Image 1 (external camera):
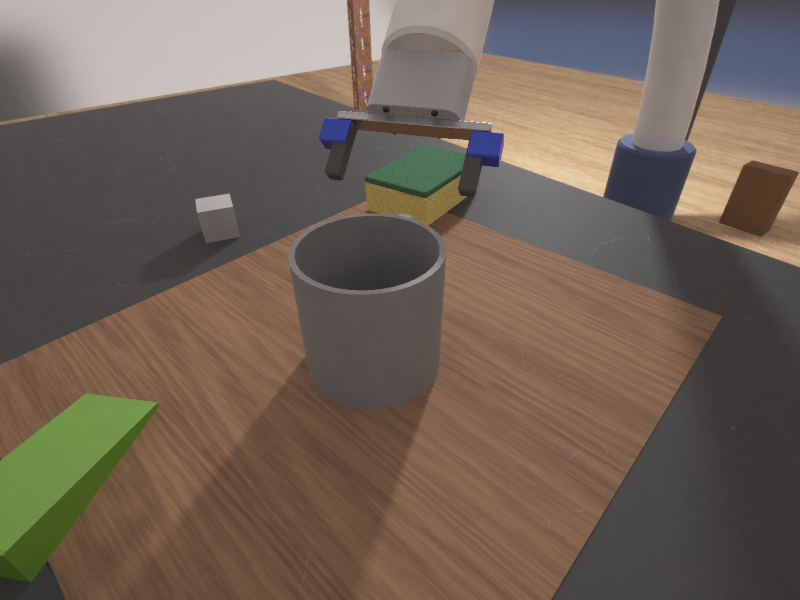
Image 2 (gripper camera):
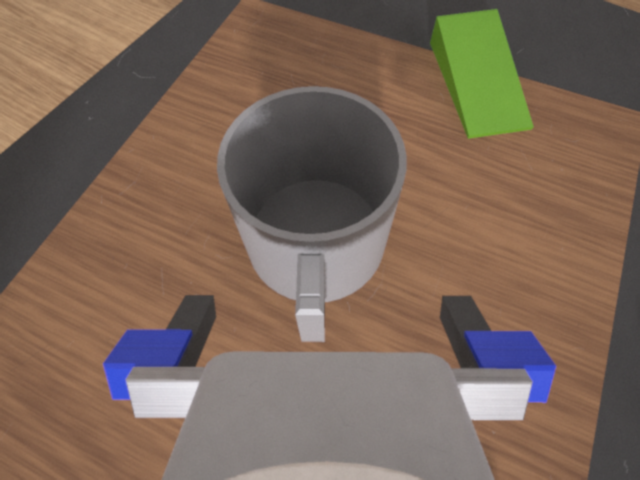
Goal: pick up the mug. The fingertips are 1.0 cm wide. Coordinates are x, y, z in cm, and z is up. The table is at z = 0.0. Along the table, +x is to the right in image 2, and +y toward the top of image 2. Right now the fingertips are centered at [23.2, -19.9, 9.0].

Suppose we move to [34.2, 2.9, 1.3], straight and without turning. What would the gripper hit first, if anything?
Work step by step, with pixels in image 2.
Path of the gripper's tip: [327, 304] to [467, 47]
Height above the table: 9.0 cm to 1.3 cm
After 3.9 cm, a finger hits the mug at [265, 229].
Answer: The mug

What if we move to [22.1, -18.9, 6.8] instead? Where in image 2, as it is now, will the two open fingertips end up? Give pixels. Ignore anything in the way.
[204, 296] and [399, 297]

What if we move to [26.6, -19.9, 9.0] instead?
[304, 303] and [529, 304]

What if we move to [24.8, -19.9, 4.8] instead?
[269, 331] and [451, 332]

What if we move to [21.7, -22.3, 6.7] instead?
[184, 379] and [393, 380]

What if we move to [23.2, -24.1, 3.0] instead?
[237, 431] and [419, 433]

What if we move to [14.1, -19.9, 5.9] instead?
[27, 326] and [215, 327]

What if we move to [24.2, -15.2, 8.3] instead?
[254, 206] and [445, 206]
